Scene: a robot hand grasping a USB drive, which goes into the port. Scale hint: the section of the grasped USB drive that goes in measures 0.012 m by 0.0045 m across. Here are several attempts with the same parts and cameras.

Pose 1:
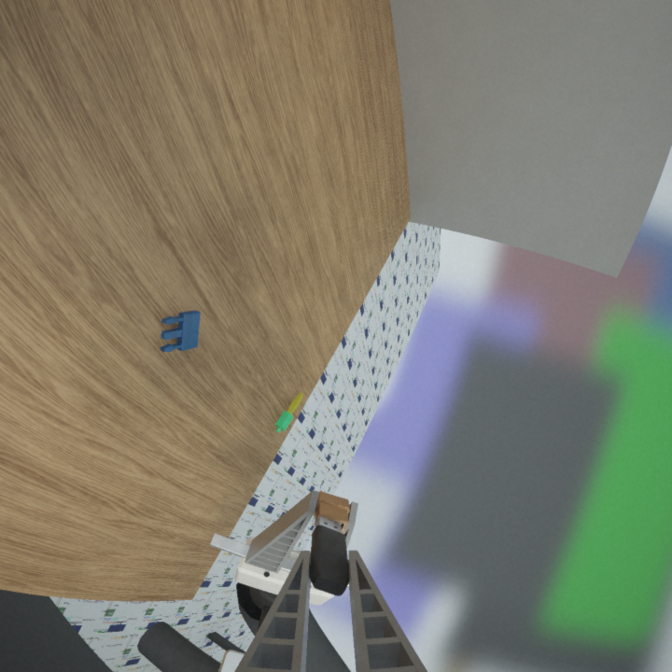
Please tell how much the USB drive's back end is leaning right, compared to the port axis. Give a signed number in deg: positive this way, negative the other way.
0
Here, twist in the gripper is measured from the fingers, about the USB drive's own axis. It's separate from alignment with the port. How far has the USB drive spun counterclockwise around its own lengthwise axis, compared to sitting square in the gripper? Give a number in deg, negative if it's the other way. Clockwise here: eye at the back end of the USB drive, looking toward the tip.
-26
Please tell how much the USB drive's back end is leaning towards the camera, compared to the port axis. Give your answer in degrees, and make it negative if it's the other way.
2
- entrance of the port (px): x=331, y=524
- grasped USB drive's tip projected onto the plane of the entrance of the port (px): x=328, y=523

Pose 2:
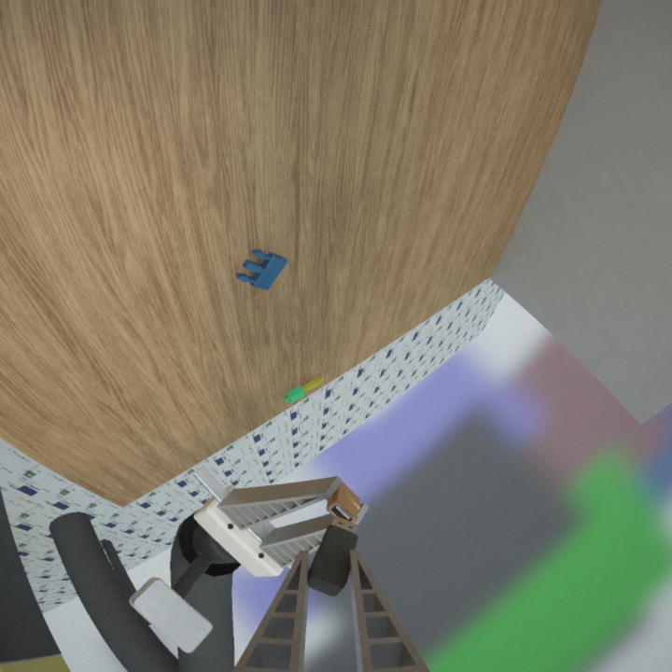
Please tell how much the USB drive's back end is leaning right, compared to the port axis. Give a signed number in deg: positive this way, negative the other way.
-7
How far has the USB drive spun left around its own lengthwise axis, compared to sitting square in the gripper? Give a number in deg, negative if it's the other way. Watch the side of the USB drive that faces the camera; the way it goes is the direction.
-21
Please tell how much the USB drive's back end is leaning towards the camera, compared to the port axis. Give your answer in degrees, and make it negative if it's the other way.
1
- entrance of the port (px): x=341, y=514
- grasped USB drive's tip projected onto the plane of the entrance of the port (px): x=345, y=518

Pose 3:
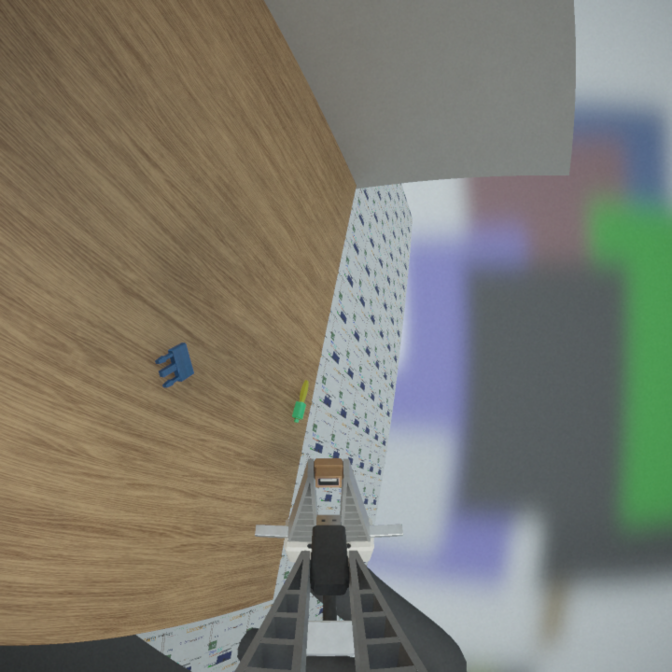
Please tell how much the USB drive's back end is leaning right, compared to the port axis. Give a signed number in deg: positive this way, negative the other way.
0
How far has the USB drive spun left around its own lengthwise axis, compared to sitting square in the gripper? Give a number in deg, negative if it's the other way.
0
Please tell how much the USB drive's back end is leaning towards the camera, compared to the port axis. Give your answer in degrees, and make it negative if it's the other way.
0
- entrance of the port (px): x=328, y=481
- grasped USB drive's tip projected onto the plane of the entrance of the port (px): x=328, y=481
